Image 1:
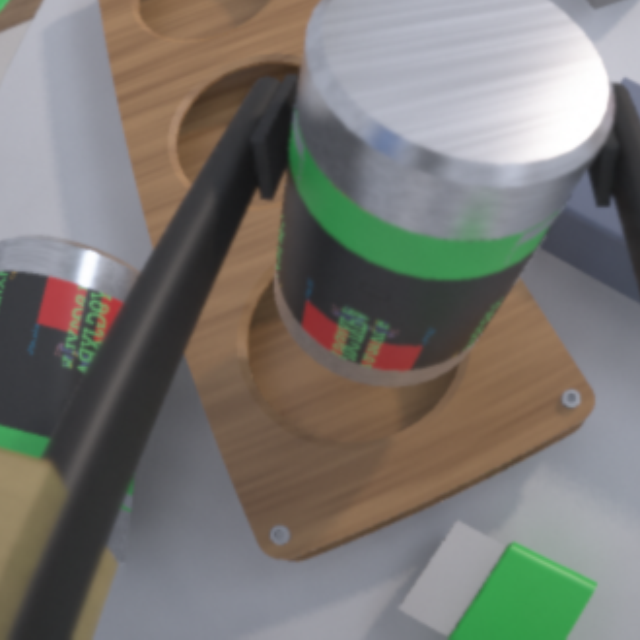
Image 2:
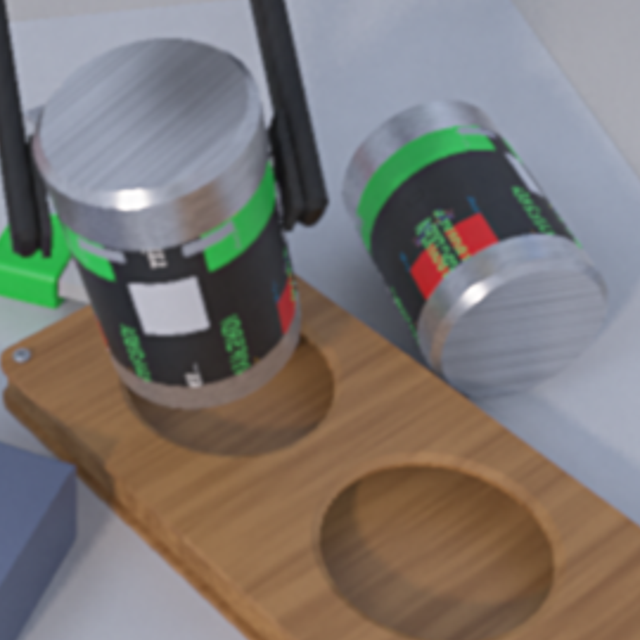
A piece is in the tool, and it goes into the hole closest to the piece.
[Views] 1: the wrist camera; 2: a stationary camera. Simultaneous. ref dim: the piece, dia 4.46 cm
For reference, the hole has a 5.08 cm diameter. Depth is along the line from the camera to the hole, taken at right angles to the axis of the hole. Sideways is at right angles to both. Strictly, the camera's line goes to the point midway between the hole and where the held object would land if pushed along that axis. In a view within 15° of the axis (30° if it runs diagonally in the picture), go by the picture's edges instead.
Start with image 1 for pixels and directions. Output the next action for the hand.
Swing the piece's top 16° left, pivoting on its leading end. Shift the piece 9 mm left. Then guide it straight in.

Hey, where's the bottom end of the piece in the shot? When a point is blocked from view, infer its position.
(380, 291)

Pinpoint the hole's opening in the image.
(351, 334)

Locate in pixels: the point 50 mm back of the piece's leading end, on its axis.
(436, 139)

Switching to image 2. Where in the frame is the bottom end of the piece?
(205, 333)

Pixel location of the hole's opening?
(230, 375)

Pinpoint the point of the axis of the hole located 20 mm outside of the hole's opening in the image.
(236, 313)

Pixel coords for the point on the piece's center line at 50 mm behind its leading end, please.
(162, 183)

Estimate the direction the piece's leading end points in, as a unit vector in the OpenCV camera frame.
[0.25, 0.51, 0.82]

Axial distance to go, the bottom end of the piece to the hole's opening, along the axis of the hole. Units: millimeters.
18 mm

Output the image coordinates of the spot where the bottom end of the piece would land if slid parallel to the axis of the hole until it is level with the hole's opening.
(201, 390)

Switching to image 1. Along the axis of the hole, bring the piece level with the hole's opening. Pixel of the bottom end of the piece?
(388, 321)

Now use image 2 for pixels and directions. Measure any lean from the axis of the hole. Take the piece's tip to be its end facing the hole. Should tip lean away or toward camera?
toward

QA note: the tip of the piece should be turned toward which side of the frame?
Left

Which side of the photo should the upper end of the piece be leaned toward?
The right.
